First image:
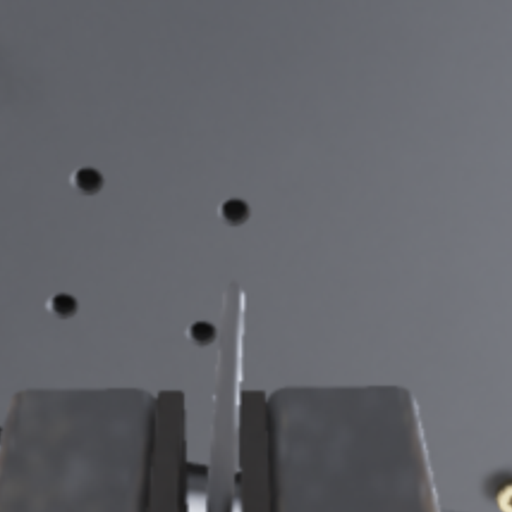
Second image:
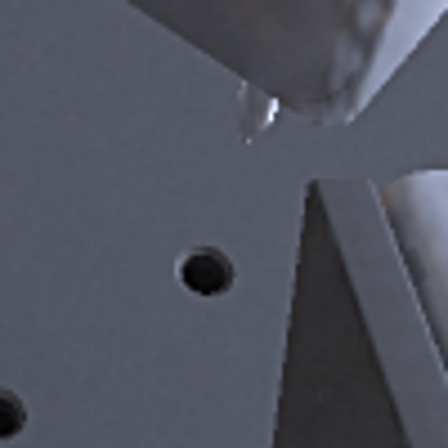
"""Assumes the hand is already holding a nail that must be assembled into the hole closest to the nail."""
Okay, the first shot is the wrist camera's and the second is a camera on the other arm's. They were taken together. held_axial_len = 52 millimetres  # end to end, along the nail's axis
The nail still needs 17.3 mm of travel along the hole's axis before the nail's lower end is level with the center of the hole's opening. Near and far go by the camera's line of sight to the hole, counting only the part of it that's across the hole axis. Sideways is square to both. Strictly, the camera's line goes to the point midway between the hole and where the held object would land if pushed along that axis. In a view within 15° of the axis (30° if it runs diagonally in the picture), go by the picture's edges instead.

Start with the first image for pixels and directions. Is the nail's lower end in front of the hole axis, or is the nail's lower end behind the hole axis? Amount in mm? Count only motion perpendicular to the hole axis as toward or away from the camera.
in front, 0.2 mm

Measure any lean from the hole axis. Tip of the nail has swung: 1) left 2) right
2

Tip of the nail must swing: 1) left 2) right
1
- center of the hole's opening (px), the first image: (233, 211)
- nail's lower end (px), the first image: (234, 280)
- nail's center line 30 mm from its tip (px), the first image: (223, 447)
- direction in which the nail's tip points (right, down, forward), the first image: [0.04, -0.52, 0.86]
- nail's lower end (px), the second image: (245, 140)
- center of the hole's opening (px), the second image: (204, 271)
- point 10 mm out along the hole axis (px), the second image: (228, 199)
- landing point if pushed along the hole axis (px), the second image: (202, 269)
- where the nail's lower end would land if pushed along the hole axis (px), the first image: (234, 210)
